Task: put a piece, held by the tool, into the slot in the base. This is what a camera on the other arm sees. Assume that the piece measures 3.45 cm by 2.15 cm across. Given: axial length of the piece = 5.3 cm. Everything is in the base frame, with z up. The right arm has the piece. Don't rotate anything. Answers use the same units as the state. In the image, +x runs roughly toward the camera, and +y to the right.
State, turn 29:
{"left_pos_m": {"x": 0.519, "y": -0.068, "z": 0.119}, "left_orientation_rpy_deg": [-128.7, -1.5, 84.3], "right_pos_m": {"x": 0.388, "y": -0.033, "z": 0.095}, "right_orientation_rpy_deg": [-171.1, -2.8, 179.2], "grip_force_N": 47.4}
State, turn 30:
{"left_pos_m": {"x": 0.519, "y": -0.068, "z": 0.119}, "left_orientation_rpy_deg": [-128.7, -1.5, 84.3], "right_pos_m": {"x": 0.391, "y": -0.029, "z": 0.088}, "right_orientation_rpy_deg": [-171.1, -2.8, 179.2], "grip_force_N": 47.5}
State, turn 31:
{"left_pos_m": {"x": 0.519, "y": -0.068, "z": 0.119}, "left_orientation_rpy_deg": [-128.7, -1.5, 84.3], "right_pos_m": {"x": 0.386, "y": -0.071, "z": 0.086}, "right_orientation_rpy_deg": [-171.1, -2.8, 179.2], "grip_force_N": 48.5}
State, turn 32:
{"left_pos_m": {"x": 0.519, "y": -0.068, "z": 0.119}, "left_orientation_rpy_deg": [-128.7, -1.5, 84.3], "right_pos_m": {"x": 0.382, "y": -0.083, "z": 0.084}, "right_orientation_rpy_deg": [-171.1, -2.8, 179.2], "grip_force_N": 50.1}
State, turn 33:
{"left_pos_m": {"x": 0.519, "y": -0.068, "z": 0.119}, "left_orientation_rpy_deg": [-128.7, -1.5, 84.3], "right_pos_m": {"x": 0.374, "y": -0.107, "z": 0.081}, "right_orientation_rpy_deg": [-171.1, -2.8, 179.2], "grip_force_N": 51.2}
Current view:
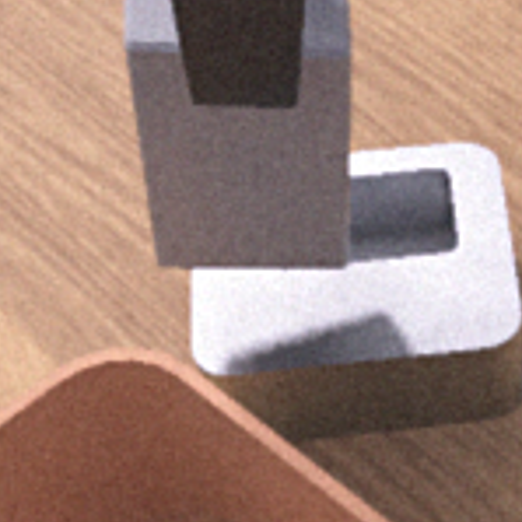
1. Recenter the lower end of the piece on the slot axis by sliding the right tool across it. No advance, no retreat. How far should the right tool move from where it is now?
{"x": -0.015, "y": 0.019, "z": 0.000}

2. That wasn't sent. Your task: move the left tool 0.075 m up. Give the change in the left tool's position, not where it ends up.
{"x": 0.000, "y": 0.000, "z": 0.075}

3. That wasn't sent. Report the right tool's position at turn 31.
{"x": 0.386, "y": -0.071, "z": 0.086}
